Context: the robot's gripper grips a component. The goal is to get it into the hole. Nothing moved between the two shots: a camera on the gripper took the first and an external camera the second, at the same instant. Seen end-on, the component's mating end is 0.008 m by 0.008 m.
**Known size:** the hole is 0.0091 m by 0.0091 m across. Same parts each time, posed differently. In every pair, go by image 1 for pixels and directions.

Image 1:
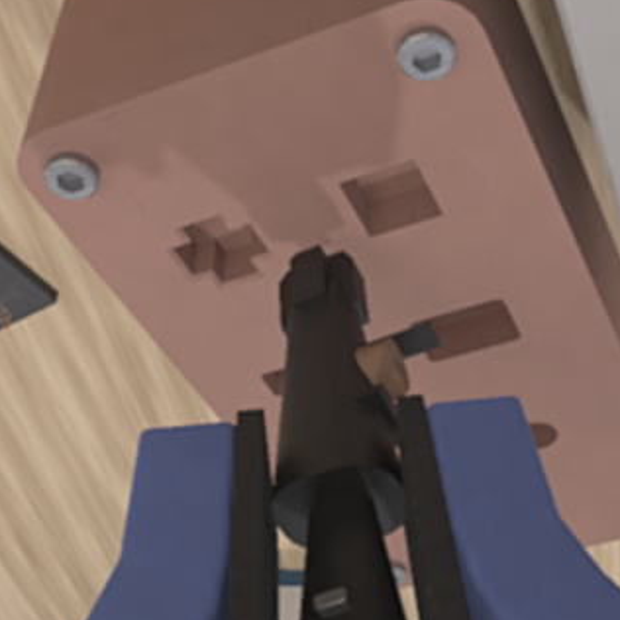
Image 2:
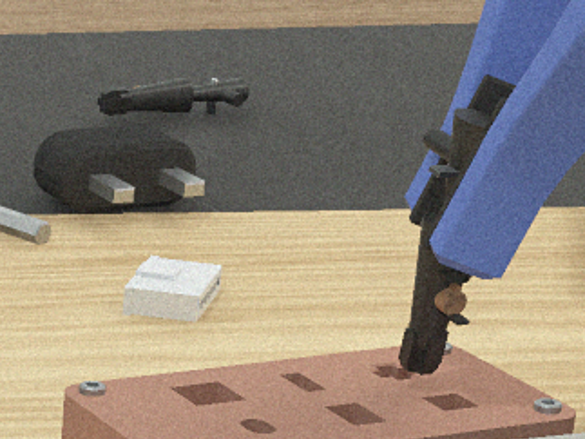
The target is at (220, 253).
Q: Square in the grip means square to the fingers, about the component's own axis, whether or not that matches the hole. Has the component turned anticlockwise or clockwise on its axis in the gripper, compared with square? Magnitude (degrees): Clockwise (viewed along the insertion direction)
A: Anticlockwise, 20°

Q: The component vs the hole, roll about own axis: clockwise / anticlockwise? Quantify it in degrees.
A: Clockwise, 1°

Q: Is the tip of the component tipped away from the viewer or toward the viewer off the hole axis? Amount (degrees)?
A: Away, 5°

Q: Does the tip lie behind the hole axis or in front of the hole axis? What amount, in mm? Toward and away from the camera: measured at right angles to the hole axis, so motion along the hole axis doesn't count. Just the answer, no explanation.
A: In front, 3 mm
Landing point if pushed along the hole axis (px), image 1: (321, 239)
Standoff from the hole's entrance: 4 mm

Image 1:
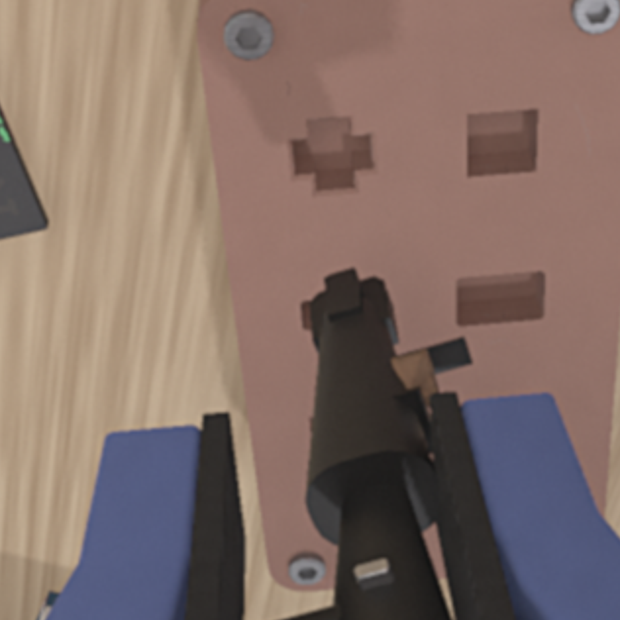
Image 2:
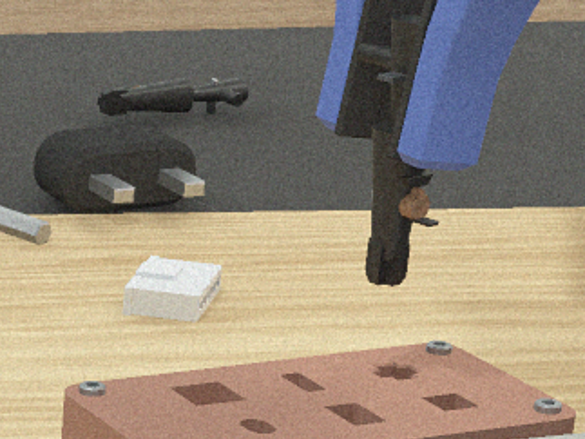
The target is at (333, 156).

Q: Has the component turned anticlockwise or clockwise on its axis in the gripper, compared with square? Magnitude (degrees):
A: Anticlockwise, 14°

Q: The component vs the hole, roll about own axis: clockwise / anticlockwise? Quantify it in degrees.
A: Anticlockwise, 14°

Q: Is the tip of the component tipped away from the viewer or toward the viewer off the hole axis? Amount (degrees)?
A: 0°

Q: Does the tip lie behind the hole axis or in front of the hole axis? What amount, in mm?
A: Behind, 6 mm
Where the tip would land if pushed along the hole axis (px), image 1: (338, 198)
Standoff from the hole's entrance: 19 mm

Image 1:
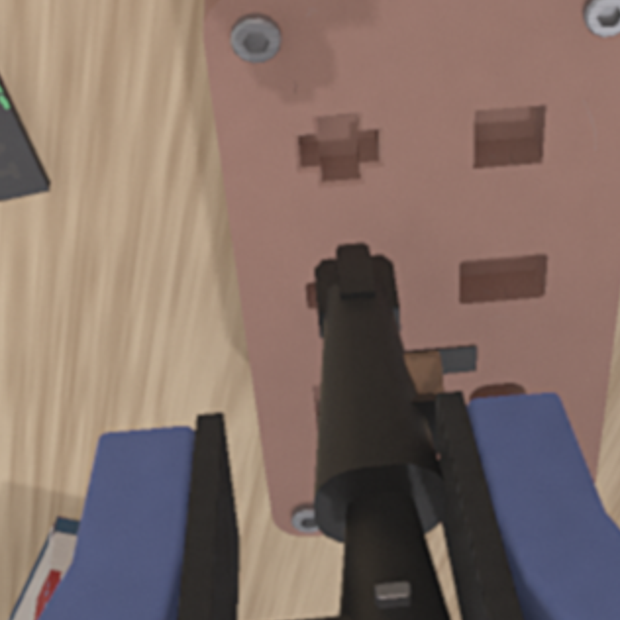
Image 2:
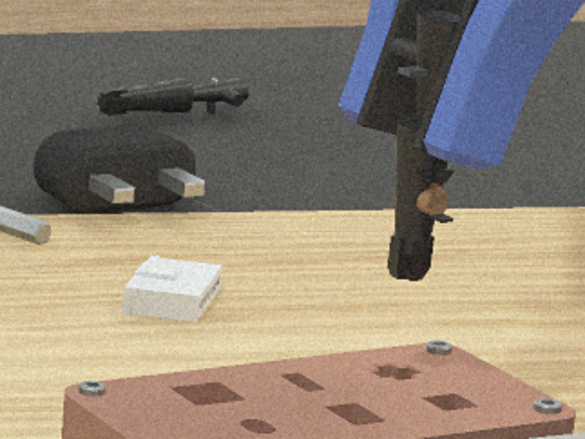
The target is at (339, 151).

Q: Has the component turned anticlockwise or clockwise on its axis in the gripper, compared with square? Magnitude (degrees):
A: 0°

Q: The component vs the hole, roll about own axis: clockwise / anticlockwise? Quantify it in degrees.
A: 0°

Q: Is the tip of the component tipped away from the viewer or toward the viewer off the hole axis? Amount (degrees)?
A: 0°

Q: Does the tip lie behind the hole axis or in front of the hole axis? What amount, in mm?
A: 0 mm
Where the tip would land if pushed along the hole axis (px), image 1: (339, 151)
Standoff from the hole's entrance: 20 mm

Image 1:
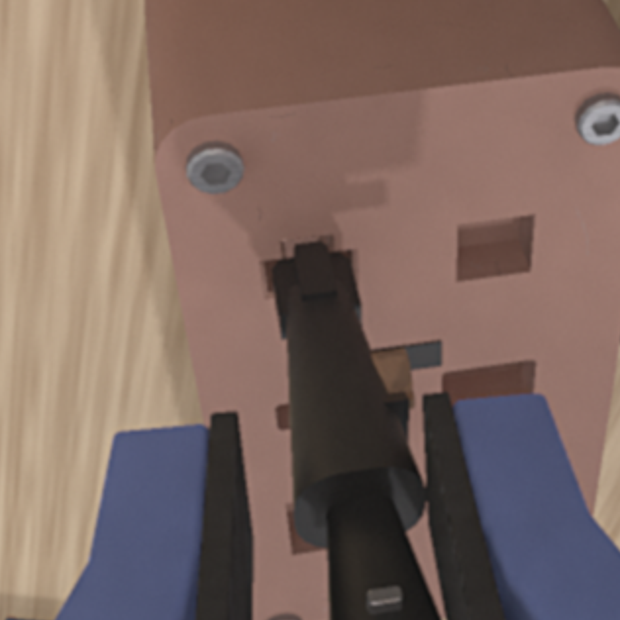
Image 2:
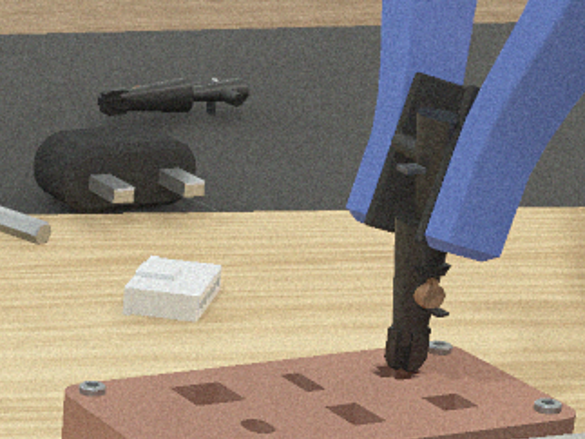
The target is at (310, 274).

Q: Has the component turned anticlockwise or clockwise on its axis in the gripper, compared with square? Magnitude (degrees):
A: Clockwise, 1°

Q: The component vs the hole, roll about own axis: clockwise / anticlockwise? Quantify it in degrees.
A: Clockwise, 1°

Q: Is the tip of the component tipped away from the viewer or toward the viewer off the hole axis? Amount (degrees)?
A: 0°

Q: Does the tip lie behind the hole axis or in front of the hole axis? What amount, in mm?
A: In front, 2 mm
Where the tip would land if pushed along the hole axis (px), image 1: (308, 259)
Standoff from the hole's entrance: 1 mm
